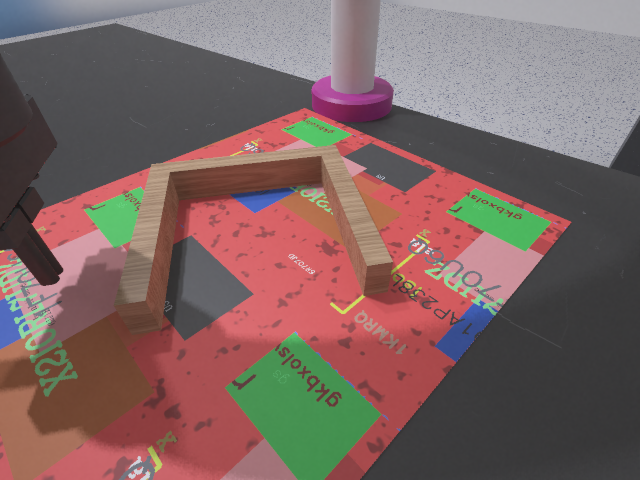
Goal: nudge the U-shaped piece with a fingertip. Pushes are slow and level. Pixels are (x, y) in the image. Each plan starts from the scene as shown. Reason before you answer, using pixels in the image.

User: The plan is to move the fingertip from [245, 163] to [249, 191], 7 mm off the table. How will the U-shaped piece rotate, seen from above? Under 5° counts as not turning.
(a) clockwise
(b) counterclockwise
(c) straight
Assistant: Center of mass: [253, 204]
Looking along the push, its line passes 1 mm right of the center of mass.
That leaves almost no lever to turn it.
Answer: c

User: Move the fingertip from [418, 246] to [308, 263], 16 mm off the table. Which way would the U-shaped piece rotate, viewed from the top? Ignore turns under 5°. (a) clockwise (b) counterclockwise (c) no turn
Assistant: Center of mass: [253, 204]
Looking along the push, its line passes 67 mm left of the center of mass.
Pushing on the left turns it clockwise.
Answer: a

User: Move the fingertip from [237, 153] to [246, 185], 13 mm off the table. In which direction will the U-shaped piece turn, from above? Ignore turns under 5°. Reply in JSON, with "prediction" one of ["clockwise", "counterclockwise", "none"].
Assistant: Center of mass: [253, 204]
Looking along the push, its line passes 1 mm right of the center of mass.
That leaves almost no lever to turn it.
Answer: {"prediction": "none"}
